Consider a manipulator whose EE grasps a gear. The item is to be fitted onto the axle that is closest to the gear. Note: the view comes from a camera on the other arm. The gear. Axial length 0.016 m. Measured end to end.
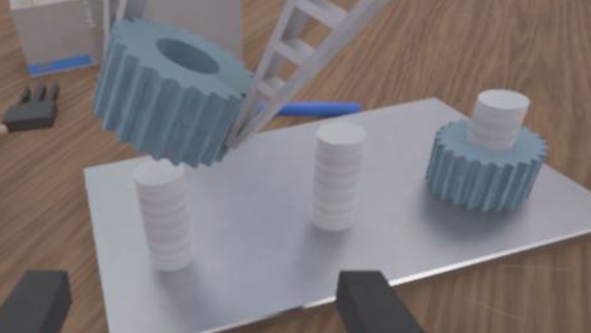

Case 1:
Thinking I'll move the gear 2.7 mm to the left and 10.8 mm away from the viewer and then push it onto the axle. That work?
Not yet. Swing the gear's tail end 26 deg to the left and 5 deg away from the viewer, pivoting on its bottom. Then make that move, and push it straight on.
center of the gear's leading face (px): [162, 123]
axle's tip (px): [158, 171]
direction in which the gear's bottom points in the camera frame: [-0.37, 0.70, 0.61]

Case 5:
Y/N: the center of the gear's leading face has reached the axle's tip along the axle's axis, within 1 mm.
no
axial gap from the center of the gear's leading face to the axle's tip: 18.1 mm
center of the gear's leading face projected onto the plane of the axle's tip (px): [172, 192]
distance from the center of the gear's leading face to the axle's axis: 11.2 mm
